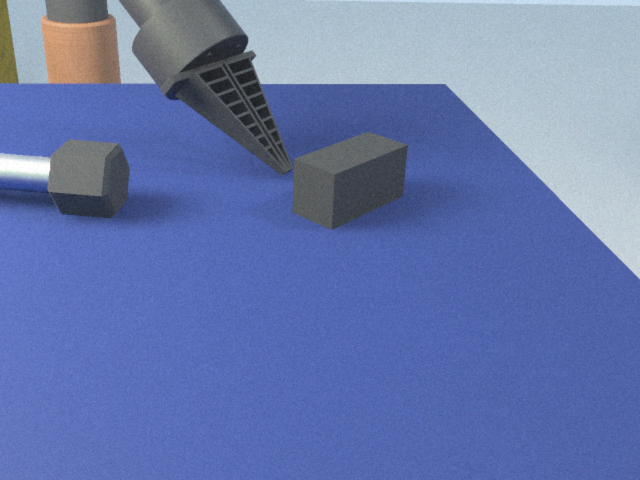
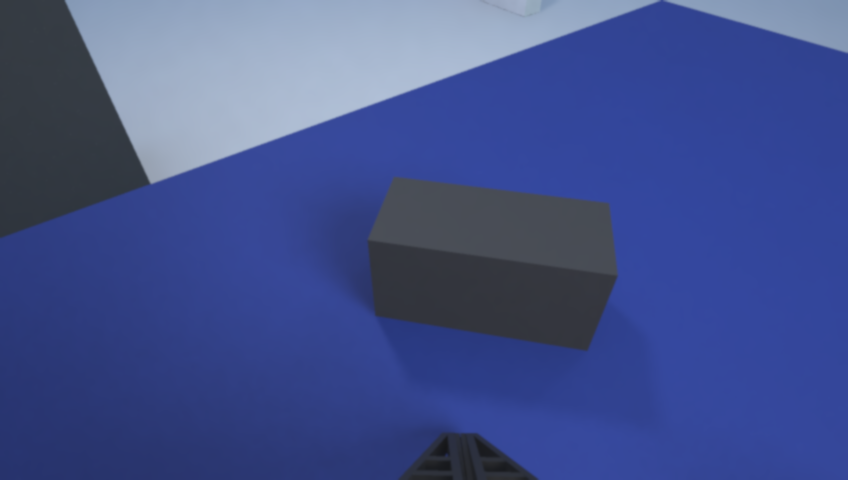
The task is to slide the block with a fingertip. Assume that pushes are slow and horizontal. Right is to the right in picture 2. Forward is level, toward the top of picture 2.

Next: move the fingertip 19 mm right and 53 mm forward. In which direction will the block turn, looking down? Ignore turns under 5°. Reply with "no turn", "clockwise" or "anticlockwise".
anticlockwise

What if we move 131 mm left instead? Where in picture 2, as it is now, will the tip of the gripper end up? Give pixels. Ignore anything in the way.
(20, 439)
